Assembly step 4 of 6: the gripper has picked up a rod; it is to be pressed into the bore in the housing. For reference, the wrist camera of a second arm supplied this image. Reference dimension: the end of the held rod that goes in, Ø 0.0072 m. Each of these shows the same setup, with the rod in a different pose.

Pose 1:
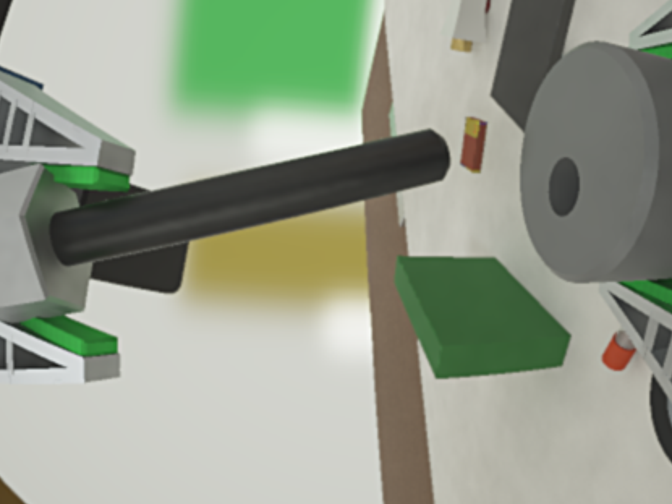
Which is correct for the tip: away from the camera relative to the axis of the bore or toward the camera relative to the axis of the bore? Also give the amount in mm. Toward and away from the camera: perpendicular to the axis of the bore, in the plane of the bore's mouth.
away, 3 mm
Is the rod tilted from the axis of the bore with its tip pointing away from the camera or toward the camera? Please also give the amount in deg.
away, 4 degrees

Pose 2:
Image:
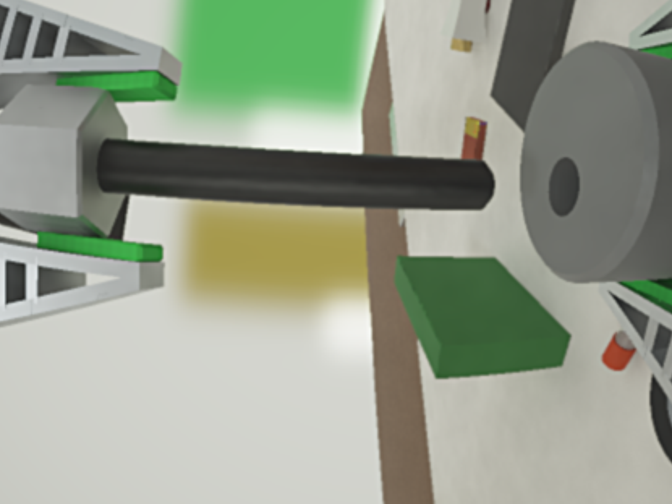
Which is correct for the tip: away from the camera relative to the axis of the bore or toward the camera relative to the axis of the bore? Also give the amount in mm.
away, 4 mm
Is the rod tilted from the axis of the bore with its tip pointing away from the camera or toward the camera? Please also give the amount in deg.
away, 2 degrees

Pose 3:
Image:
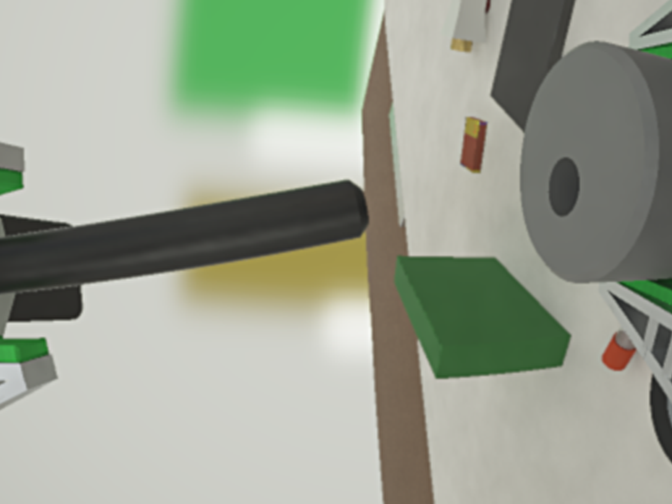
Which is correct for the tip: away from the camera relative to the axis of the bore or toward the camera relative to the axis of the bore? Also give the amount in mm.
toward, 1 mm
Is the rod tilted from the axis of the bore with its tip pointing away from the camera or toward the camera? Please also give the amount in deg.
away, 2 degrees

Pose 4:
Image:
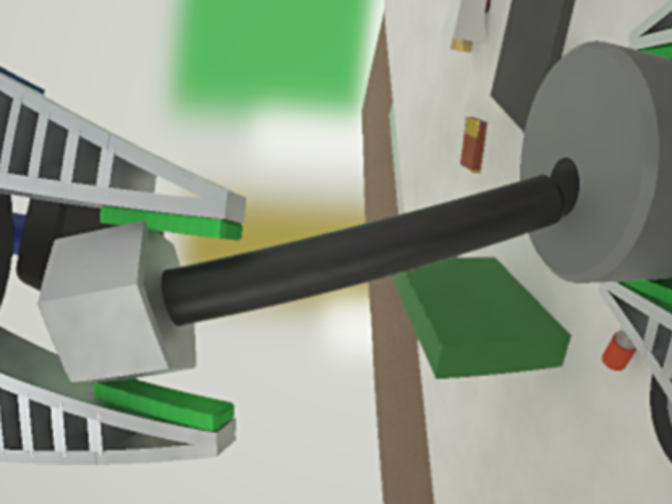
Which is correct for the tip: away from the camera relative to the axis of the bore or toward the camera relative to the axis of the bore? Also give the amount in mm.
0 mm
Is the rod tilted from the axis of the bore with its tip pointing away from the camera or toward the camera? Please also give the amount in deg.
away, 1 degree

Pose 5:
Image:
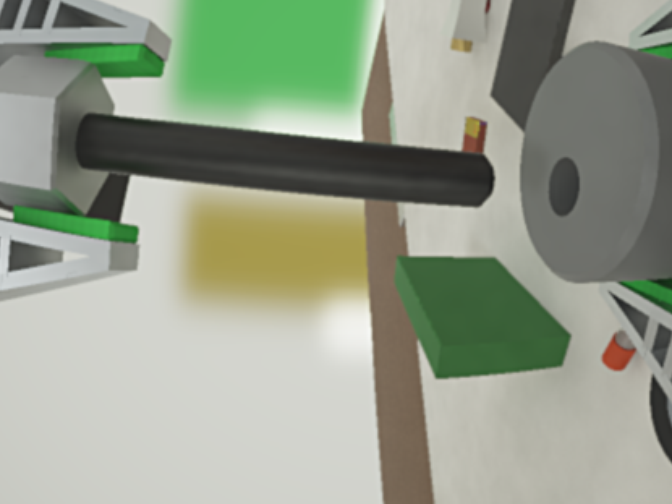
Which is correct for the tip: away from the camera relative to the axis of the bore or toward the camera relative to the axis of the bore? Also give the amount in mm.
0 mm
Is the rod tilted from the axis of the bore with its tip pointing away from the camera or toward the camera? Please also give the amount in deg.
0 degrees

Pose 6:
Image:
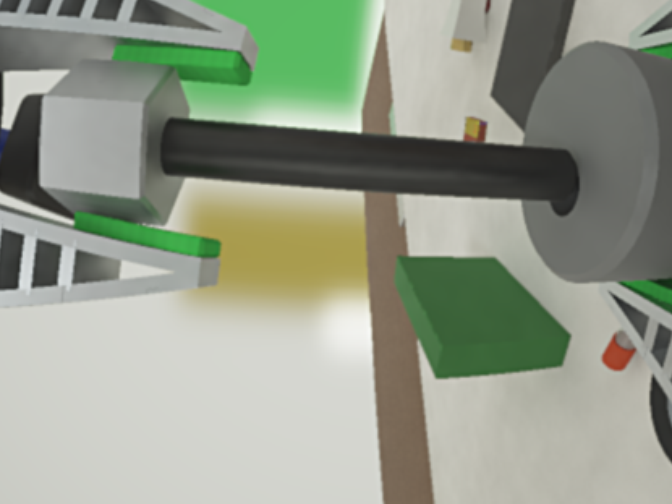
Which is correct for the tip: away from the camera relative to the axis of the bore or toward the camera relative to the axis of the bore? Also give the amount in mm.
toward, 2 mm
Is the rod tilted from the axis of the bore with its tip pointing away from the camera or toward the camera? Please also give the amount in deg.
toward, 2 degrees

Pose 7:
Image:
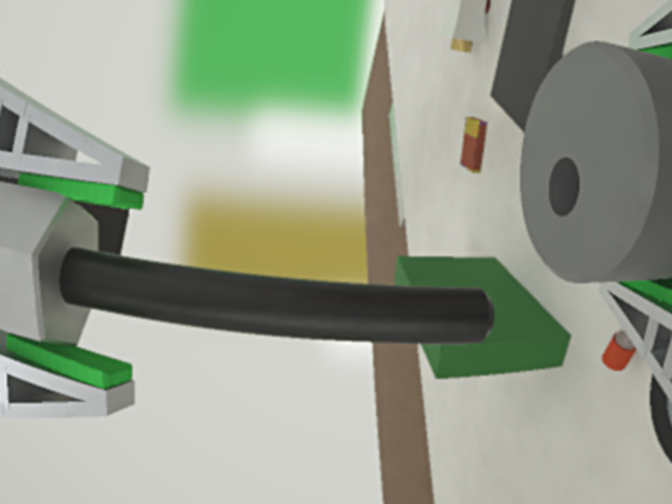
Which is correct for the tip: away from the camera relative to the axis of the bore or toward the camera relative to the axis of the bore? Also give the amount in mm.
toward, 1 mm
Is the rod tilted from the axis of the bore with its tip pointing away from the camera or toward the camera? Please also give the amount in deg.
0 degrees

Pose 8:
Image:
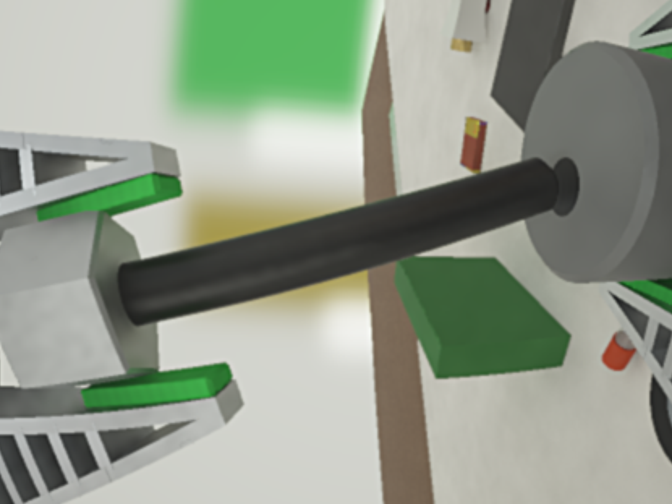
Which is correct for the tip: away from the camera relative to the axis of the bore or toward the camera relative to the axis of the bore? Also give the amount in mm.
toward, 4 mm
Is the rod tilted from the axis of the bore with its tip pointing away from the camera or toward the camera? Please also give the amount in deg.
away, 5 degrees
